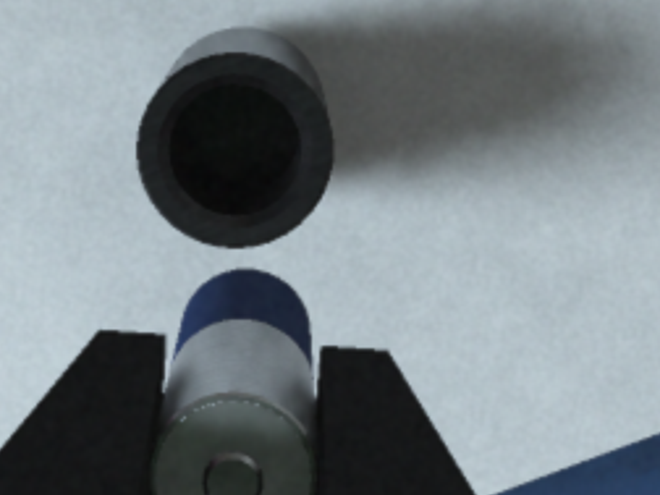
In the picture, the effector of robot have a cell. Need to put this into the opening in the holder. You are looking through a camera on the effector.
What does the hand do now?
Move the cell 1.6 mm left and 10.4 mm toward the top of the picture. Then push it straight in.
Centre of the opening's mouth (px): (235, 151)
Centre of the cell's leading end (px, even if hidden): (245, 331)
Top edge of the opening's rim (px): (234, 85)
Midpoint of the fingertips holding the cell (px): (239, 397)
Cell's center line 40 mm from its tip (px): (234, 460)
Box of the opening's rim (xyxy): [168, 85, 301, 217]
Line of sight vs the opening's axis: 7°
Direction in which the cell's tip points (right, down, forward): [-0.01, -0.13, 0.99]
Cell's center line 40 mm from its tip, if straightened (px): (235, 458)
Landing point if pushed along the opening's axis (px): (251, 258)
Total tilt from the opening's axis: 0°
